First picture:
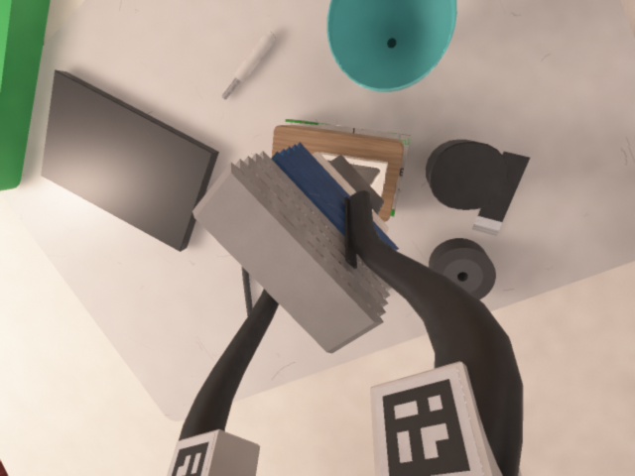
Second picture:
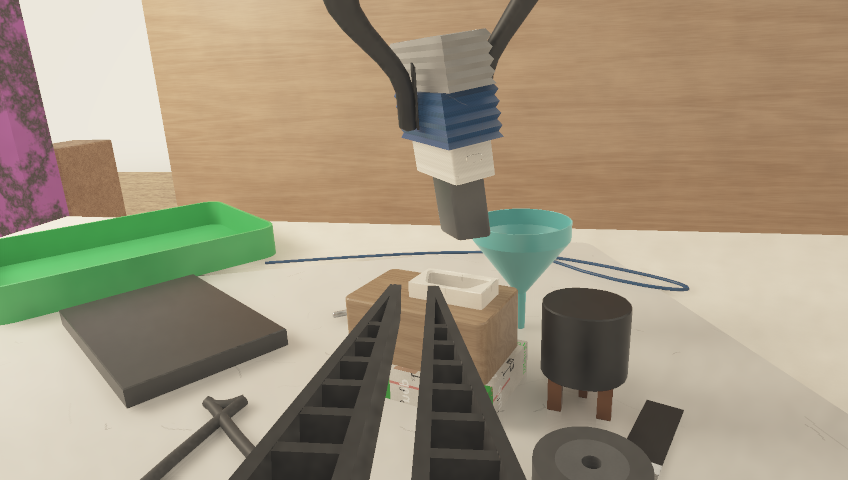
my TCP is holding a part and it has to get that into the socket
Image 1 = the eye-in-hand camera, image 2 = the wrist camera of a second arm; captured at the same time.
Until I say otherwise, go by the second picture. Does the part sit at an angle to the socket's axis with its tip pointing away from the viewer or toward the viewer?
away
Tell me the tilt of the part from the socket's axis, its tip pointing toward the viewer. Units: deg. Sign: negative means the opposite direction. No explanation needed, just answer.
-3
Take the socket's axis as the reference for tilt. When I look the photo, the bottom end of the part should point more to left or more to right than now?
left
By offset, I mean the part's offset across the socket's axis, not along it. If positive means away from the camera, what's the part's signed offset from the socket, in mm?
-2.5 mm
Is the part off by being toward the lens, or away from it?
Toward the lens, 2.5 mm.
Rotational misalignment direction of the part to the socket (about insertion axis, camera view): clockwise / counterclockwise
clockwise
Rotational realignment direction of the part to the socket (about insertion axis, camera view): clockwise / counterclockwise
counterclockwise
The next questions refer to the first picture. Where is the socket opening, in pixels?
[349, 177]
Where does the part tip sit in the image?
[353, 186]
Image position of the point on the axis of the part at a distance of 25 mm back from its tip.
[340, 201]
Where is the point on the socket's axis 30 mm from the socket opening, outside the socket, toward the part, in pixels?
[340, 186]
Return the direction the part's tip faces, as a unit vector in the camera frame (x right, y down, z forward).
[0.31, -0.38, 0.87]
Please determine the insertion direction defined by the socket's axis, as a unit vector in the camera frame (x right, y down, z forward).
[0.22, -0.30, 0.93]
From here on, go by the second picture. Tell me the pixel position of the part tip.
[462, 231]
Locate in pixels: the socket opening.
[453, 279]
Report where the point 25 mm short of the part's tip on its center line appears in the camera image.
[454, 179]
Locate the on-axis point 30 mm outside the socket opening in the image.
[451, 219]
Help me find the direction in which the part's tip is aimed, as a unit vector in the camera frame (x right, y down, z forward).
[0.16, 0.93, 0.34]
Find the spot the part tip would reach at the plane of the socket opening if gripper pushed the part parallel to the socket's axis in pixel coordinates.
[463, 281]
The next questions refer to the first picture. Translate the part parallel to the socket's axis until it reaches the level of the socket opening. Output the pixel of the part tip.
[359, 179]
